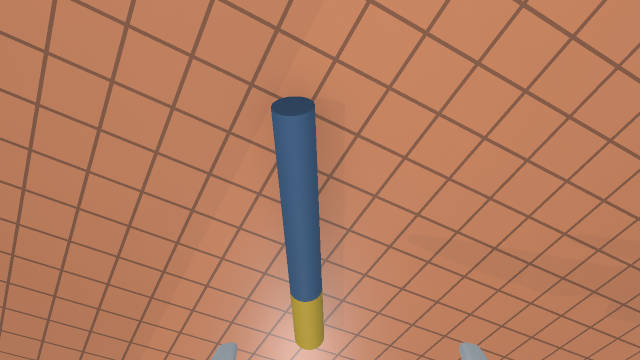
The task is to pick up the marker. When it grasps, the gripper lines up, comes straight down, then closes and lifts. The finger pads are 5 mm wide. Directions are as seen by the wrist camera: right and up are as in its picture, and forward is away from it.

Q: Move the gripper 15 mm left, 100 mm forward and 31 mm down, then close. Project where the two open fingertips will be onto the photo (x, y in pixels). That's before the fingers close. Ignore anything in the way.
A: (244, 331) and (372, 332)

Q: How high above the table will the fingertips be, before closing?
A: 8 mm

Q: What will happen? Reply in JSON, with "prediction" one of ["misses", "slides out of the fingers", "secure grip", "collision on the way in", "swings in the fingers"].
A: {"prediction": "secure grip"}
